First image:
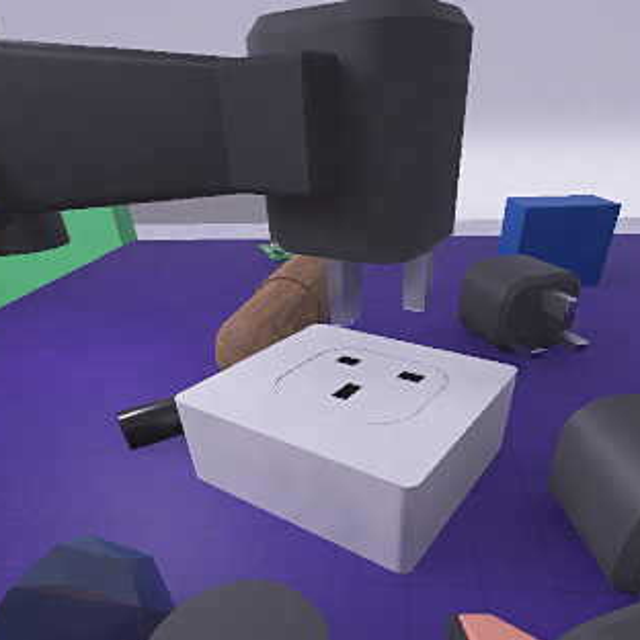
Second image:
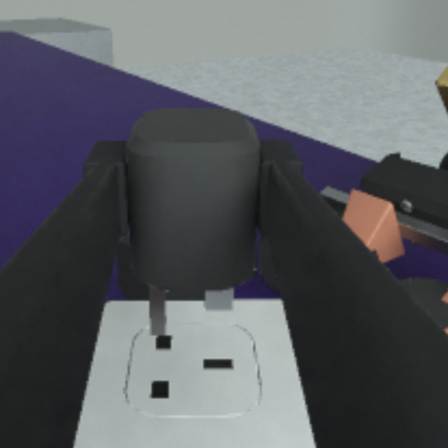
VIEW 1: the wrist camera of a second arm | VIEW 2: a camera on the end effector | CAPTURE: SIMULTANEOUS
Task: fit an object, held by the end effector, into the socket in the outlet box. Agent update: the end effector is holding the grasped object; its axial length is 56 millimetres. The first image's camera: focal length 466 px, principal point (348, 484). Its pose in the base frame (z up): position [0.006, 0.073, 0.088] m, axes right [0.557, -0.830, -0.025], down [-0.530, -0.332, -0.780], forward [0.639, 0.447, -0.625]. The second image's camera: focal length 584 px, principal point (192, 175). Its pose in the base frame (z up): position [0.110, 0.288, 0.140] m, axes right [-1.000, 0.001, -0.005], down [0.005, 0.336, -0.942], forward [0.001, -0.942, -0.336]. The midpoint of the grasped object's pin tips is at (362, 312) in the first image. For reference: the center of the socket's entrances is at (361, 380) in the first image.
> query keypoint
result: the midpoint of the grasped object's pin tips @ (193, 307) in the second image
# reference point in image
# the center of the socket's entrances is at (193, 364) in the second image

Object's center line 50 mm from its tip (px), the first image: (358, 54)
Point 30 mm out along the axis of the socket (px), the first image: (360, 269)
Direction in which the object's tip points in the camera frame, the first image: [0.03, 0.78, 0.63]
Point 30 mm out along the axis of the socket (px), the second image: (192, 276)
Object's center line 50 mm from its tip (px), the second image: (193, 143)
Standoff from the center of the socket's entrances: 0.0195 m
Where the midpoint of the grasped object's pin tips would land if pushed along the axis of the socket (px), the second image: (193, 363)
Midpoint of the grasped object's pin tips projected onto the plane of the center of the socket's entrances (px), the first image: (362, 381)
